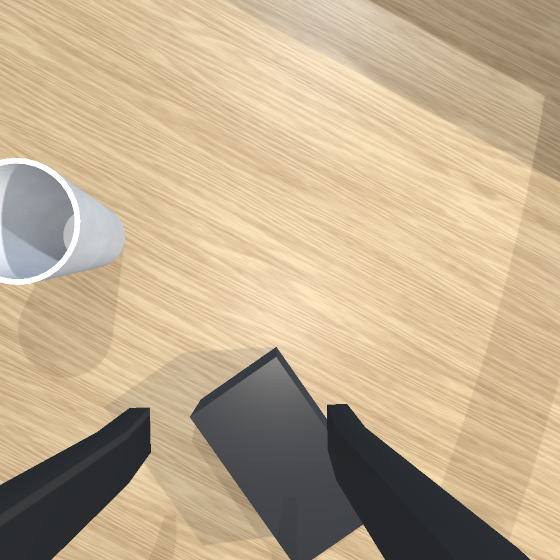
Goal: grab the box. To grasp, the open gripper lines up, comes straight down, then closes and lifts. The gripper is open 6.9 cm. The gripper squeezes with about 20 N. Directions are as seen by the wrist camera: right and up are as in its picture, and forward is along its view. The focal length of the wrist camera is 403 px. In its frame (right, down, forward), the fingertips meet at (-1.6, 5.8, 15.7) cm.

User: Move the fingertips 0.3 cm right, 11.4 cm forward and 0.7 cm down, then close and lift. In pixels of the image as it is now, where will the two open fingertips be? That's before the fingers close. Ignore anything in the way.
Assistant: (209, 378) and (312, 376)

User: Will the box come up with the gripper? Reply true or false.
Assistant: false

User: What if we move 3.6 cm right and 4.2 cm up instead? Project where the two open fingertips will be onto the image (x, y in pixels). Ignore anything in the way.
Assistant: (242, 323) and (418, 320)
